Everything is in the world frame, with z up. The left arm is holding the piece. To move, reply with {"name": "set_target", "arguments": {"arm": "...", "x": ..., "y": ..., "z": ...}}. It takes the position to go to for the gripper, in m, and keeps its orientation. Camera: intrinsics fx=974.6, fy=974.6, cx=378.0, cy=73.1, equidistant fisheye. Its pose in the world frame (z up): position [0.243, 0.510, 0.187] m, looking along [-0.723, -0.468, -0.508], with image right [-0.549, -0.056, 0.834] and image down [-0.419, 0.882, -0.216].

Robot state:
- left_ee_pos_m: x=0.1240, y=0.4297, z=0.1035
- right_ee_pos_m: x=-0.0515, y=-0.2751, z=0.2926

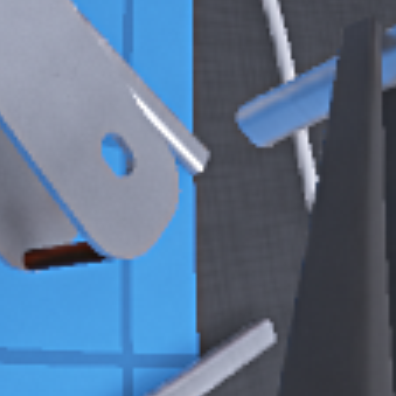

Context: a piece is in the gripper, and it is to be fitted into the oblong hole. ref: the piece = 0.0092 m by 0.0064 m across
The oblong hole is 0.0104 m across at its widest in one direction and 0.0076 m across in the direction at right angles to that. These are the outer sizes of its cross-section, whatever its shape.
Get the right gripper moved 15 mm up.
{"name": "set_target", "arguments": {"arm": "right", "x": -0.0515, "y": -0.2751, "z": 0.3076}}
